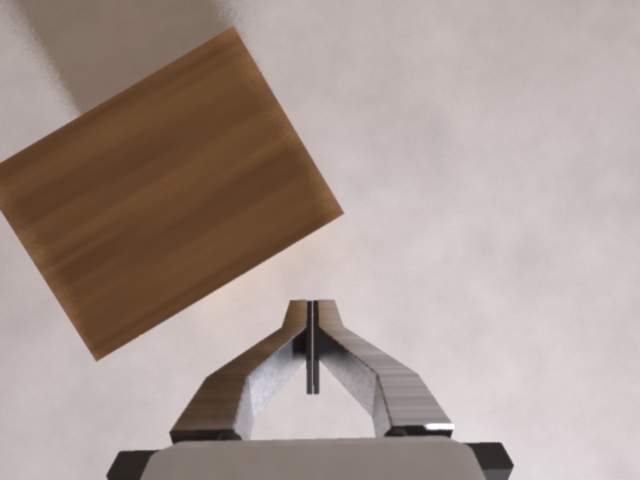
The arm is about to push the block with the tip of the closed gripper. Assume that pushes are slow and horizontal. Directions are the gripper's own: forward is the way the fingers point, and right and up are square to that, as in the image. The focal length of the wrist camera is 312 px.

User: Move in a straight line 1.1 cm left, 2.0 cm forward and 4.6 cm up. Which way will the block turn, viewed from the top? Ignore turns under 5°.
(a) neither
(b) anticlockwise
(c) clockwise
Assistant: b

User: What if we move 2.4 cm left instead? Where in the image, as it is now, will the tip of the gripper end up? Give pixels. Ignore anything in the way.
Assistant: [251, 316]

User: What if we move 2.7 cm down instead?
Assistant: [312, 366]

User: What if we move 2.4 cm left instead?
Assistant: [251, 316]

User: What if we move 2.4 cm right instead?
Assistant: [372, 314]

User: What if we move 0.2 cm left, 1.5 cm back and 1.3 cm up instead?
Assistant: [306, 313]
